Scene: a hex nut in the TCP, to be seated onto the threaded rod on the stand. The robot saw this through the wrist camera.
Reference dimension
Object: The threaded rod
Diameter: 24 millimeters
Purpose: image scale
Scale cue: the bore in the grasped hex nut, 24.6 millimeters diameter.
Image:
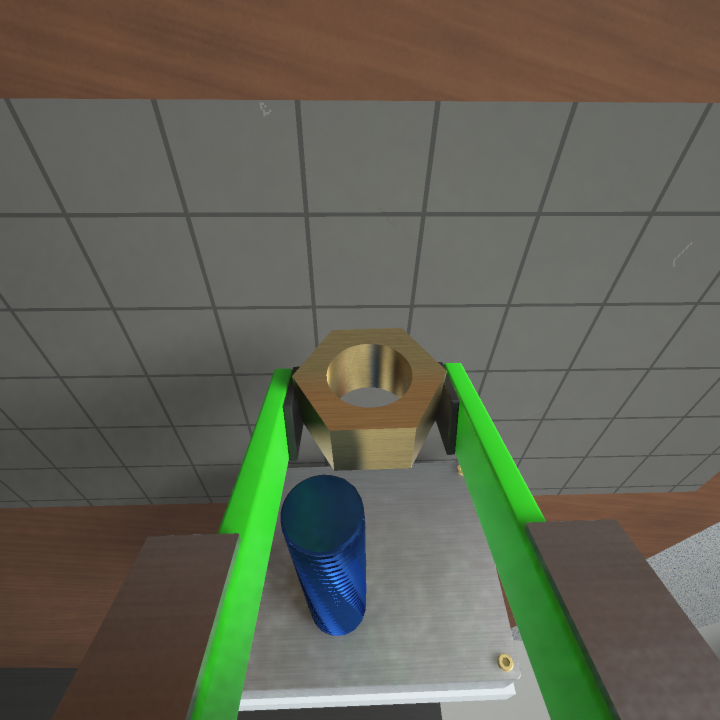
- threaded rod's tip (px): (321, 511)
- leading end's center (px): (369, 416)
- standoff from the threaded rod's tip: 2 mm
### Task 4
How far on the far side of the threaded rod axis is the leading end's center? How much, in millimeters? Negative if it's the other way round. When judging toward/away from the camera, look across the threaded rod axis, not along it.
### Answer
29
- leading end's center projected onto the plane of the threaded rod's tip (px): (369, 420)
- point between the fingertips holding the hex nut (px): (368, 388)
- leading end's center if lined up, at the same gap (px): (321, 508)
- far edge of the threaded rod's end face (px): (321, 475)
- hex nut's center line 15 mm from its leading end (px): (369, 385)
